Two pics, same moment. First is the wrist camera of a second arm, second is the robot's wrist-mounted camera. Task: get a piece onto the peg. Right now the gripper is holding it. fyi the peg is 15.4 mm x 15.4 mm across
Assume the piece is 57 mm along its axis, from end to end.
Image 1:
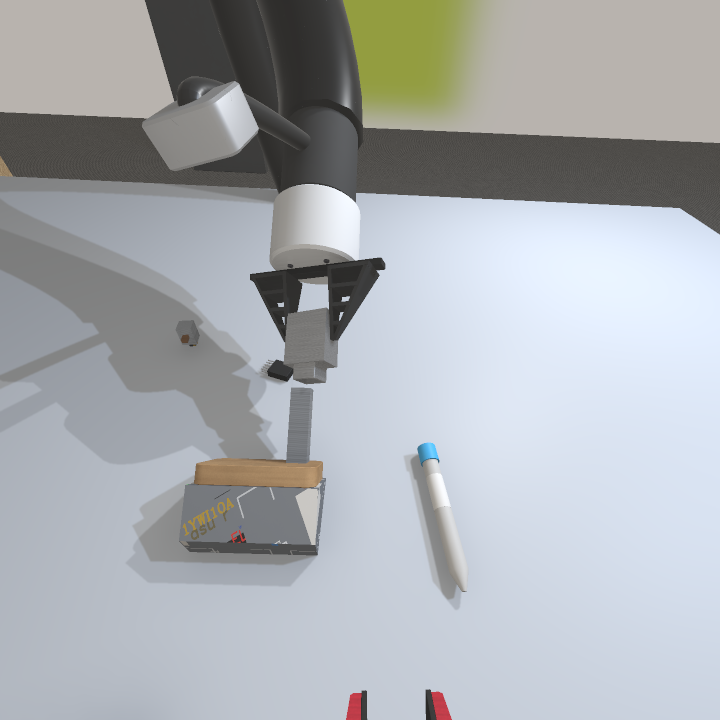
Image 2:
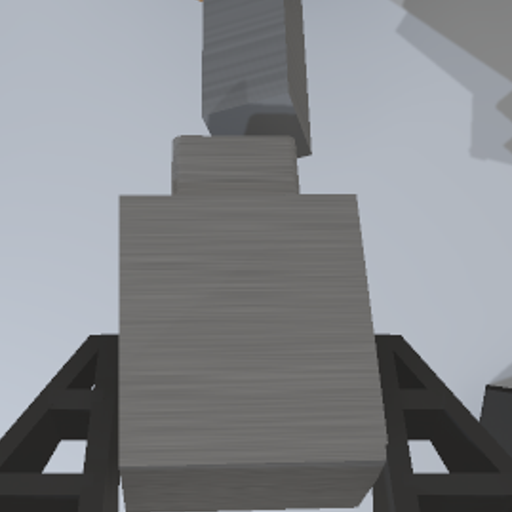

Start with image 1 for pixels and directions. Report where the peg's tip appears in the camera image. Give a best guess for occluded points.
(302, 388)

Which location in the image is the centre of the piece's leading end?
(309, 381)

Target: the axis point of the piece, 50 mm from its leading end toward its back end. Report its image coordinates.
(313, 323)

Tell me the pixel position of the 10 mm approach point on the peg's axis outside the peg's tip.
(303, 376)

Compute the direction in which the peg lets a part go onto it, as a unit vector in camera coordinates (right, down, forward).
[-0.03, 0.98, -0.17]

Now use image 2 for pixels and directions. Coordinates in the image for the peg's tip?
(258, 136)

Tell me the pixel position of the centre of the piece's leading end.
(230, 173)

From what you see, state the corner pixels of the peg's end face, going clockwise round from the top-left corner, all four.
(201, 116), (288, 92), (311, 155), (230, 174)

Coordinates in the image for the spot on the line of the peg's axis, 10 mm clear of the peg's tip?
(259, 179)

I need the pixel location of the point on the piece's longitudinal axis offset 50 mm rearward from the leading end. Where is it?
(246, 442)

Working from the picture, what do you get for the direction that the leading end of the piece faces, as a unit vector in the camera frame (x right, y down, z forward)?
[-0.05, -0.91, 0.40]

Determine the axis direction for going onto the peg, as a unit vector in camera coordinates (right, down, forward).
[0.00, -0.88, 0.48]

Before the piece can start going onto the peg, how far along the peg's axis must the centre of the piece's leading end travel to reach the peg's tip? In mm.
6.4 mm

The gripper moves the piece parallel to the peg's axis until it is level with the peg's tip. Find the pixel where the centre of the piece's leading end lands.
(230, 146)

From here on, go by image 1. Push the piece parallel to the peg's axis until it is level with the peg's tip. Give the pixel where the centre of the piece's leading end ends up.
(309, 388)

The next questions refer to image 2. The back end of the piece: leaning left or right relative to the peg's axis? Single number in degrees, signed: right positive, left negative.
2

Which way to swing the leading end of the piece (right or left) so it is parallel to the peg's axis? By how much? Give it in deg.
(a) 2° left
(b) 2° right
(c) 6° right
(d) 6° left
b

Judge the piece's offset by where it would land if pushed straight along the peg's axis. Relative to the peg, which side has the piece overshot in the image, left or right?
Left

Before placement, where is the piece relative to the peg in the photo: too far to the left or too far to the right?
It's too far to the left.

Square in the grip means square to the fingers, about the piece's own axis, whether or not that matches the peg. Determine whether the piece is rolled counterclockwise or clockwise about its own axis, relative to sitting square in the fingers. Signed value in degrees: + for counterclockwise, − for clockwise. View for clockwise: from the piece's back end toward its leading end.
-4

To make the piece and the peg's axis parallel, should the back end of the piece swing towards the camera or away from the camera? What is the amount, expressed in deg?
Towards, 5°

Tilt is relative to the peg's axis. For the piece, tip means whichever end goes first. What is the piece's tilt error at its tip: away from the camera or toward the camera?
The tip is off by 5° toward the camera.

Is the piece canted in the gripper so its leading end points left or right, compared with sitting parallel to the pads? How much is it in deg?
Left, 3°

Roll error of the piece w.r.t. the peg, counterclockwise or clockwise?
Clockwise

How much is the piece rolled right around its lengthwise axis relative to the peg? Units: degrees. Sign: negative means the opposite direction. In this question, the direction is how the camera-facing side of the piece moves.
23

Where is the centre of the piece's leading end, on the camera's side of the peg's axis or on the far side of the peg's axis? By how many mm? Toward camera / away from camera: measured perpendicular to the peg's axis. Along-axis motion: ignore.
Far side, 2.3 mm

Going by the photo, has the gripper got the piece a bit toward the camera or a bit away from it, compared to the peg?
A bit away from the camera, 2.3 mm.
